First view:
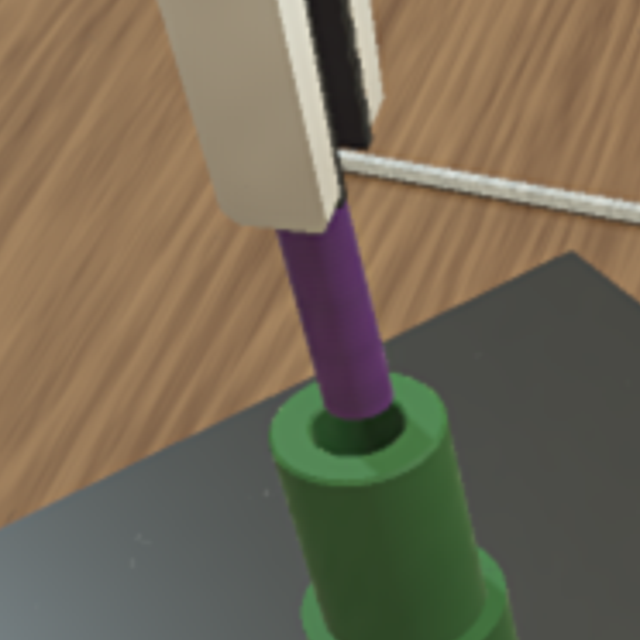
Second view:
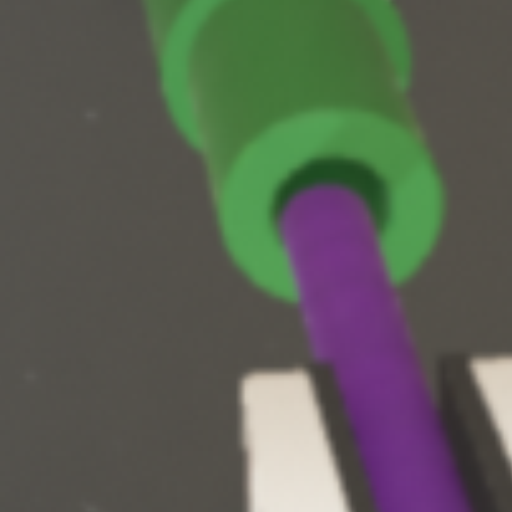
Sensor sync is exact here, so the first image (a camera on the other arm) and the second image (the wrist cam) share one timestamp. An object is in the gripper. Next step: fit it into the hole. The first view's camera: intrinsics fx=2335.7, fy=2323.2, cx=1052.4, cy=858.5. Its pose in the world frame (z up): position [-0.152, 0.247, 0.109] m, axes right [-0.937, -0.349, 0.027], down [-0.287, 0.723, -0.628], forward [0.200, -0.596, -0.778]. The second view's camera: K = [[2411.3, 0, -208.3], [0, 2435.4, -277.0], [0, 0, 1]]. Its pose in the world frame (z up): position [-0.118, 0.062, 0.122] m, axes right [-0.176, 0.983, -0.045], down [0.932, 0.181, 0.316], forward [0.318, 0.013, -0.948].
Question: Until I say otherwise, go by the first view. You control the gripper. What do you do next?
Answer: It's lined up and straight, so guide it straight in.
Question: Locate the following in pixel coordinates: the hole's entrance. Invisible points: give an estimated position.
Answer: [357, 424]
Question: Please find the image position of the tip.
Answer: [358, 396]
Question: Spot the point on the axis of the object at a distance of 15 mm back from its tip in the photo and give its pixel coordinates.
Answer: [323, 262]
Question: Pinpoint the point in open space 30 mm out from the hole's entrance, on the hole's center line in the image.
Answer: [283, 146]
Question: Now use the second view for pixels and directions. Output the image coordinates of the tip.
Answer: [326, 226]
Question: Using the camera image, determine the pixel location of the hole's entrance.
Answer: [332, 211]
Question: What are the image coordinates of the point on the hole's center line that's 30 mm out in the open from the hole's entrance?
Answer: [413, 459]
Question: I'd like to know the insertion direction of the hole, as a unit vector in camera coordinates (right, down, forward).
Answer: [0.05, -0.32, 0.95]
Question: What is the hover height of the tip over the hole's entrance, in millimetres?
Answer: 3 mm
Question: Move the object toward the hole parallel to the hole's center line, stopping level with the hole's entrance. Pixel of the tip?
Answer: [320, 207]
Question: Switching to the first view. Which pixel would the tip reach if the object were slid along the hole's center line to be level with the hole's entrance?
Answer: [364, 418]
